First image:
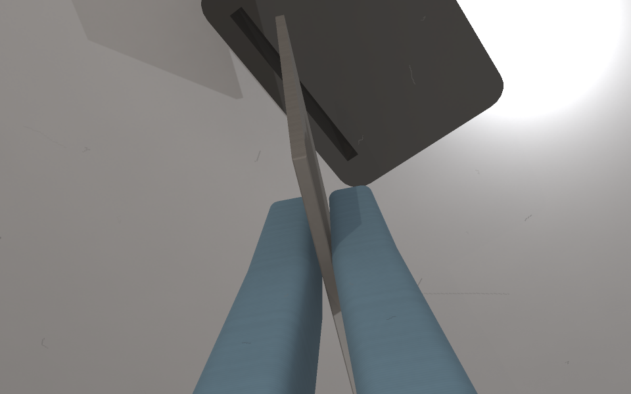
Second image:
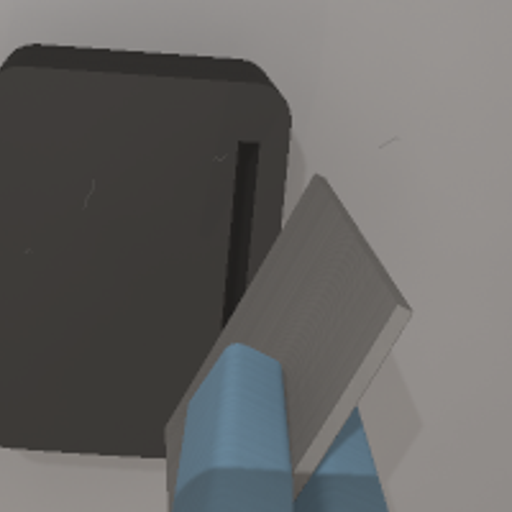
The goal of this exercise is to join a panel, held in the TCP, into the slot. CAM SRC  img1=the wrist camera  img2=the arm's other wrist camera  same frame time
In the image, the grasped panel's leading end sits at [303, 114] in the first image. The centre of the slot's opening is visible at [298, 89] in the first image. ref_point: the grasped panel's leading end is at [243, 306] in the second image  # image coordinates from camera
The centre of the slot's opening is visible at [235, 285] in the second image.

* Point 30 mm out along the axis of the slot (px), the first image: [302, 138]
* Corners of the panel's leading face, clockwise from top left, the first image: [275, 17], [284, 15], [326, 196], [319, 198]
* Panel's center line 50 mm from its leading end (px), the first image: [322, 225]
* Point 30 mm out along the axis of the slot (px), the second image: [252, 346]
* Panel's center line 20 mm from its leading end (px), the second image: [253, 347]
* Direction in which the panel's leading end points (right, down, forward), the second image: [-0.04, -0.09, 0.99]
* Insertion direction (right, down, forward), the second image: [-0.06, -0.11, 0.99]
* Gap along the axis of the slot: 14.4 mm
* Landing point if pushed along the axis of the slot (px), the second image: [236, 279]
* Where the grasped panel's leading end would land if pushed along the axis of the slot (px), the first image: [301, 92]
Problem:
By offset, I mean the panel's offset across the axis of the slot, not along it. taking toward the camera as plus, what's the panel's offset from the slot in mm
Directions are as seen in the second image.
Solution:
+1.1 mm
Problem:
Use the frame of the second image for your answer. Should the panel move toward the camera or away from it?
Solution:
away
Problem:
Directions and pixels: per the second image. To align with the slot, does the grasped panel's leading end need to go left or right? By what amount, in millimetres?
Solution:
Left, 0.4 mm
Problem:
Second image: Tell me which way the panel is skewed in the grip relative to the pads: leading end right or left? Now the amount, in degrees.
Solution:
Right, 3.2°
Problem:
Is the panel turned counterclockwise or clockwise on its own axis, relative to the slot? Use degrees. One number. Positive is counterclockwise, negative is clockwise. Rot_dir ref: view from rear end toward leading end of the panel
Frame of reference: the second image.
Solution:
-24.3
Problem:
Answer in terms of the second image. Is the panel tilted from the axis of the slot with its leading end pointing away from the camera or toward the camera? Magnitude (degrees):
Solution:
Away, 1.5°
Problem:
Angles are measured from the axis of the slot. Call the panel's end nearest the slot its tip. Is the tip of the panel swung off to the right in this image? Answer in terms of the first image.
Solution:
No.
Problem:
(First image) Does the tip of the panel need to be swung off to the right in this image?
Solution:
Yes.
